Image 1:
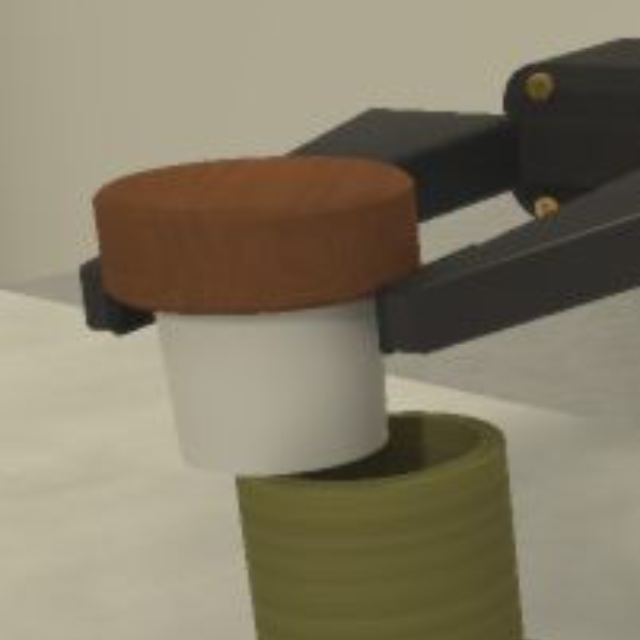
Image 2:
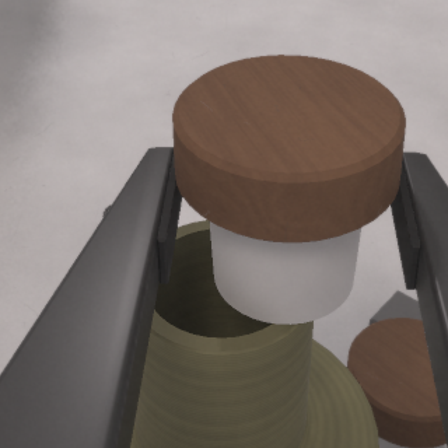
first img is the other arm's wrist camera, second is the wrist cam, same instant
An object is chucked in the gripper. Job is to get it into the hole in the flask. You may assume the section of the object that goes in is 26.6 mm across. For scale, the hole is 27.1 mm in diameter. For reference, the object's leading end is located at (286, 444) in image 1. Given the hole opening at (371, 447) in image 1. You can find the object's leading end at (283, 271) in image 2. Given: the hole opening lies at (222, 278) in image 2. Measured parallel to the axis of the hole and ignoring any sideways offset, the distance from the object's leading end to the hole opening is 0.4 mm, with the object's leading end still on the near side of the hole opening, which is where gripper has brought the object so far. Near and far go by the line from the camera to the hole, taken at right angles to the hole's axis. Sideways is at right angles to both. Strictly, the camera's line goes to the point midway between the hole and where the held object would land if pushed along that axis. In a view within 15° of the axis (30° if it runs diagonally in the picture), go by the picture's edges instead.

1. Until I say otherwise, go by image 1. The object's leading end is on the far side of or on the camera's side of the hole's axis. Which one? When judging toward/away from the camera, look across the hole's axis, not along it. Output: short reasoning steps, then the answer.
Image 1: leading end at (286, 444), hole at (371, 447)
Image 2: leading end at (283, 271), hole at (222, 278)
Let g be the gap along the axis, d the offset away from image 1's camera, and s the offset to the right in image 1
s ≈ -10.2 mm
In image 1 it looks 1.5 mm out along the axis: 0.96 g + 0.29 d + 0.01 s = 1.5
In image 2 it looks 1.2 mm out along the axis: 0.73 g - 0.59 d - 0.35 s = 1.2
Solving: g = 0.3 mm, d = 4.4 mm
Answer: far side
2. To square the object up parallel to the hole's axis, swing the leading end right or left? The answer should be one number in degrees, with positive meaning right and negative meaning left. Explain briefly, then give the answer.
Leading end at (286, 444)
30 mm back along its center line: (260, 216)
If it were straight, that would be at (257, 216)
The difference has a component of 3.2 px right
At about 8.6 px/mm, that's 3.2 / 8.6 = 0.4 mm
Its top leans asin(0.4 / 30) = 1° that way, so its leading end points left
Answer: 1
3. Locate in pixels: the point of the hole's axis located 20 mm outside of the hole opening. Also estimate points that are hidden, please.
(354, 297)
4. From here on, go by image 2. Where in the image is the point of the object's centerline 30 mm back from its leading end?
(288, 130)
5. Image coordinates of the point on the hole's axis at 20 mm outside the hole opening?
(222, 187)
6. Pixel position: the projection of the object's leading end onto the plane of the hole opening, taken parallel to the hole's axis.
(283, 272)
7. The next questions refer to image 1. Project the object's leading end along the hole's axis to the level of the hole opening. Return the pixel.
(286, 447)
